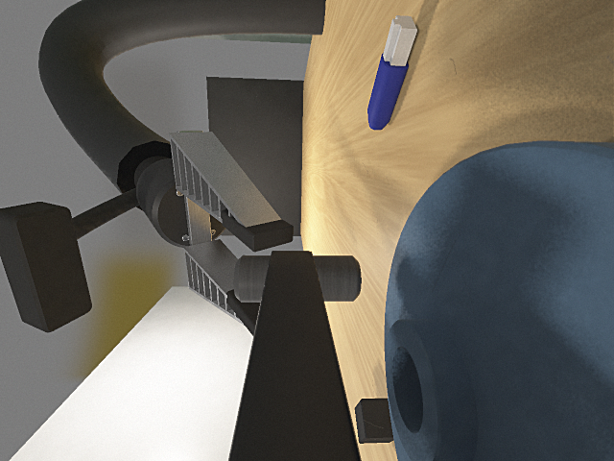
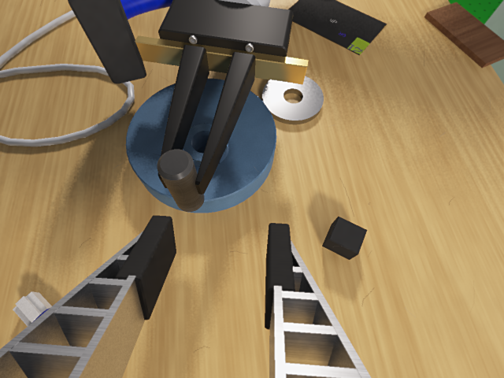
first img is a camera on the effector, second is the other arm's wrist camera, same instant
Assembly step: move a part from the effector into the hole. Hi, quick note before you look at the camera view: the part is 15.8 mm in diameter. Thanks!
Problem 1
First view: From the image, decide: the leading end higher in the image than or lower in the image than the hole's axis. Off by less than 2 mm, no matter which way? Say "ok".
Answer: higher

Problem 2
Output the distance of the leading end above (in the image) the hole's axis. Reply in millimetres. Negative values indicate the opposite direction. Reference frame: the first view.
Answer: 28.8

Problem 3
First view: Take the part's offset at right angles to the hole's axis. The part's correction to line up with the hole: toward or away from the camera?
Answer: Toward

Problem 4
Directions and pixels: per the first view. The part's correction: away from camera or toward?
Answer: Toward the camera.
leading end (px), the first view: x=357, y=278
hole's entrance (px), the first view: x=405, y=387
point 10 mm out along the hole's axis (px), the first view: x=362, y=388
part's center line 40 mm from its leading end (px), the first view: x=241, y=278
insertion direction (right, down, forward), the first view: [1.00, 0.01, 0.06]
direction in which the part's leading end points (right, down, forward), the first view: [1.00, 0.01, 0.06]
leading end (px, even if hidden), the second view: x=190, y=199
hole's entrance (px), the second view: x=205, y=141
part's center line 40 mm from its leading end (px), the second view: x=175, y=164
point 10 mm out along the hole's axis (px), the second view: x=202, y=132
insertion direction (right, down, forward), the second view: [-0.02, 0.43, 0.90]
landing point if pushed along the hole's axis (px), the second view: x=191, y=201
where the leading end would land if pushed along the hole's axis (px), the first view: x=364, y=278

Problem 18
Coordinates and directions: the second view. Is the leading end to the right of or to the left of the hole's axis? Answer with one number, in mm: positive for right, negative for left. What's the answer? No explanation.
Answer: -18.0

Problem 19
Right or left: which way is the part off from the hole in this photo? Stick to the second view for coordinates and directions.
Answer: It's off to the left.
